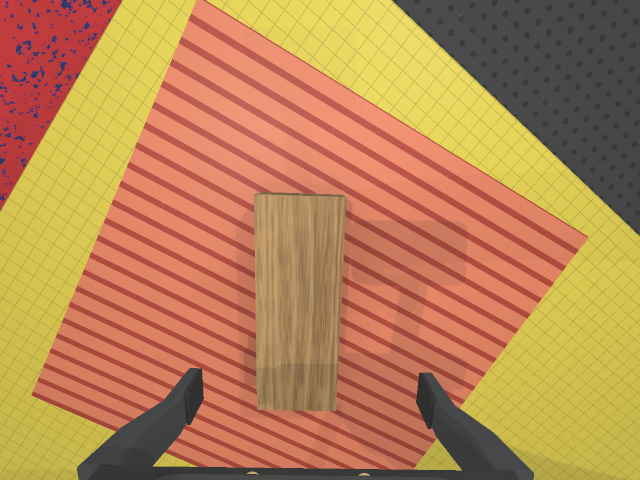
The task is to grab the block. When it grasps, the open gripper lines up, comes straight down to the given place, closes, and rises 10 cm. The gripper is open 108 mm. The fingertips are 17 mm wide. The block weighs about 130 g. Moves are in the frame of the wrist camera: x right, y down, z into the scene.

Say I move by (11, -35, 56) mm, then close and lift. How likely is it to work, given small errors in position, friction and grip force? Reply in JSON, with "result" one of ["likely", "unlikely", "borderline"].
{"result": "likely"}

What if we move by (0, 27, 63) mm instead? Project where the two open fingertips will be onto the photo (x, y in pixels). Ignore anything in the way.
(238, 378) and (388, 381)

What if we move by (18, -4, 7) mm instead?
(242, 369) and (447, 373)
